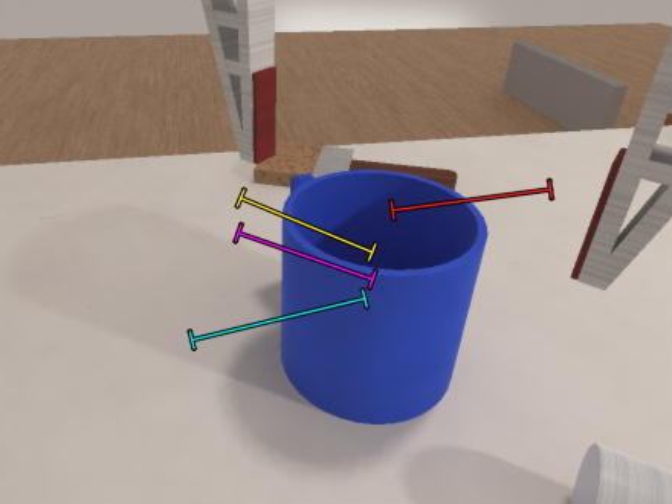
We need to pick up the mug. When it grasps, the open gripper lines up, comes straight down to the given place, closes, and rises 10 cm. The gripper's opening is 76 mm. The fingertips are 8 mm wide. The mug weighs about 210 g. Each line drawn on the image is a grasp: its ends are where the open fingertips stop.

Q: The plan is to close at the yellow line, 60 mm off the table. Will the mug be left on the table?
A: No.
